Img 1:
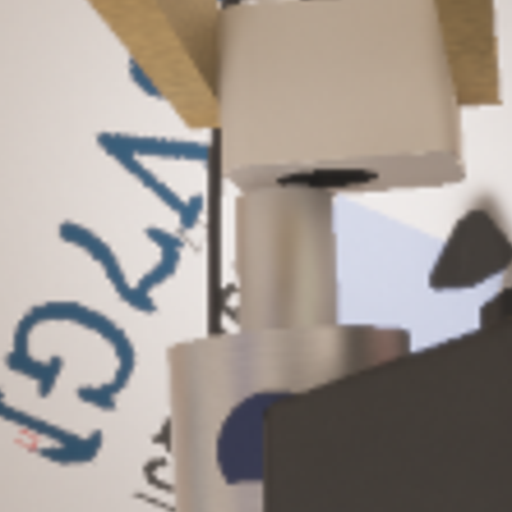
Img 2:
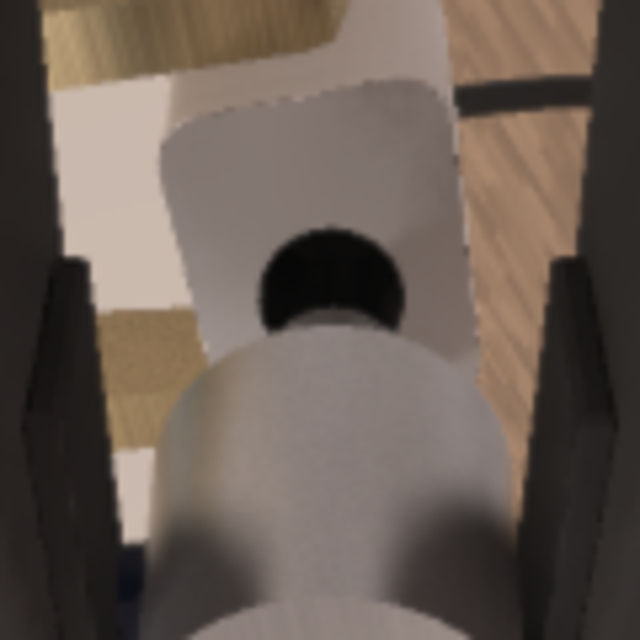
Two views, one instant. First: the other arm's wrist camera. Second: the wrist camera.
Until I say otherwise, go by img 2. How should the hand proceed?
Shift the gripped insert 4.3 mm to the near side. Then guide it straight in.
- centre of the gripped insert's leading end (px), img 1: (284, 194)
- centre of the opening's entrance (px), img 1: (328, 178)
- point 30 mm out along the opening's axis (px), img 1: (343, 489)
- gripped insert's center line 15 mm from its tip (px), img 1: (290, 347)
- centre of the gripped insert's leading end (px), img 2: (333, 370)
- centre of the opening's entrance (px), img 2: (331, 300)
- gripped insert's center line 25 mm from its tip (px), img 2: (331, 601)
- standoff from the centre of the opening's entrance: 1.4 mm
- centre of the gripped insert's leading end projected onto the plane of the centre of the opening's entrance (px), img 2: (334, 359)
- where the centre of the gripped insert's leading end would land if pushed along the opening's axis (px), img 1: (283, 181)
